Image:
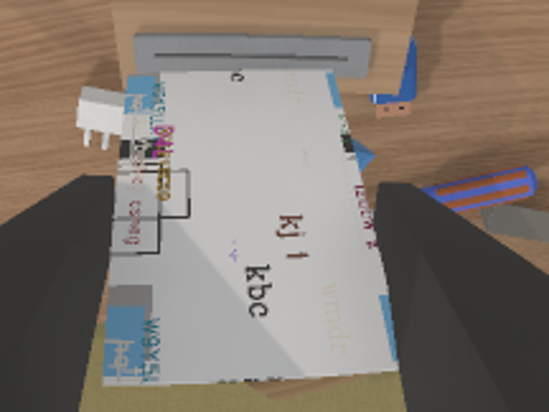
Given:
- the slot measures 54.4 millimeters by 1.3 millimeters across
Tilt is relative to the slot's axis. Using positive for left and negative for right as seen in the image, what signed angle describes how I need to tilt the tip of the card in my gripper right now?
-4°
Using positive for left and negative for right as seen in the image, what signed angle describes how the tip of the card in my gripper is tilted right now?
4°
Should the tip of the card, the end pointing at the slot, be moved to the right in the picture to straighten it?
Yes
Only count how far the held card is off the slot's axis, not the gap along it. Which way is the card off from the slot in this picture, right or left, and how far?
Left, 5.6 mm
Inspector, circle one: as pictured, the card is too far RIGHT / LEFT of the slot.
Left
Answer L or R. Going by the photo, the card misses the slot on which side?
L
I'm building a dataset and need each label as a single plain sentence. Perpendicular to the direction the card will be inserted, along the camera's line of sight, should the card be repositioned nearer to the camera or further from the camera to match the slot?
It should be repositioned further from the camera.
